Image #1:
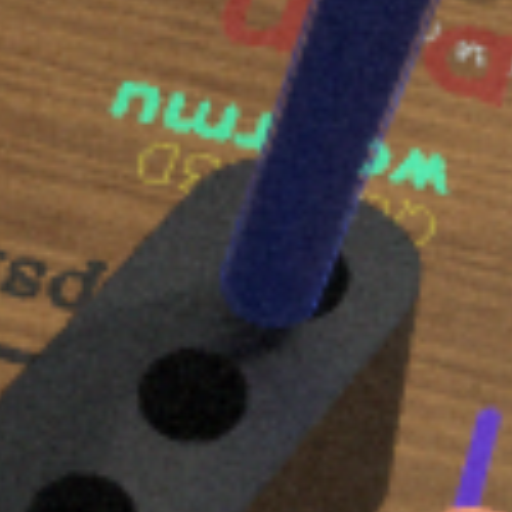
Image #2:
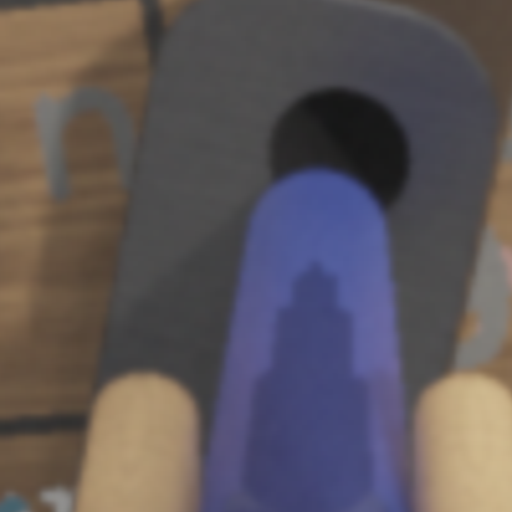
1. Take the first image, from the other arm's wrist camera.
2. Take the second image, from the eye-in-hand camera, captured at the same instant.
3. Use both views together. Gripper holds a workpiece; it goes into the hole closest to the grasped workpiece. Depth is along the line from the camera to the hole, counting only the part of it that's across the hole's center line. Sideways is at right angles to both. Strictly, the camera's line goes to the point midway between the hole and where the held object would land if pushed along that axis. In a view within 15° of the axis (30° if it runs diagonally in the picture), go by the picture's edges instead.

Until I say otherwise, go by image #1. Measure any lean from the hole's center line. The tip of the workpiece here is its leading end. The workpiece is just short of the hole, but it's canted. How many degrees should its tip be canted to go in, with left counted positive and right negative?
-10°

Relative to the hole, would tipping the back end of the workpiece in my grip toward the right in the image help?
No

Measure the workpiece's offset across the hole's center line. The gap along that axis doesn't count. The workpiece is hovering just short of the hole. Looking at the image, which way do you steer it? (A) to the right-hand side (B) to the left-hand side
A

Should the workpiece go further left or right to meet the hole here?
right

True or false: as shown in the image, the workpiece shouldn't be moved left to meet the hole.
True

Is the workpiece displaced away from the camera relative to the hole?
No

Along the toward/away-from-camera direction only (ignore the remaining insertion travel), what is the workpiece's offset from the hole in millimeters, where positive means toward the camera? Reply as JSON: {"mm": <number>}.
{"mm": 6}

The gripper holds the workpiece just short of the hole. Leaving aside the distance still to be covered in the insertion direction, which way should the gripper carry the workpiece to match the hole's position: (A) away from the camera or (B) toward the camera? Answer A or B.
A

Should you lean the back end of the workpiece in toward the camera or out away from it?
toward
